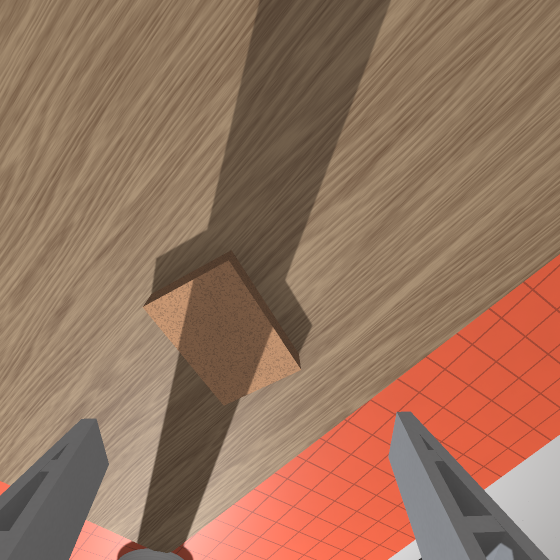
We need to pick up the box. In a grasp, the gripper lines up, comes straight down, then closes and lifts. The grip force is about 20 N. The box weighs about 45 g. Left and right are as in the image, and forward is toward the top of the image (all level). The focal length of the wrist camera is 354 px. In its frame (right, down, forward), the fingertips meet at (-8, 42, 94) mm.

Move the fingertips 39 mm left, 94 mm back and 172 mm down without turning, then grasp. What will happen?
A finger hits the box on the way in.
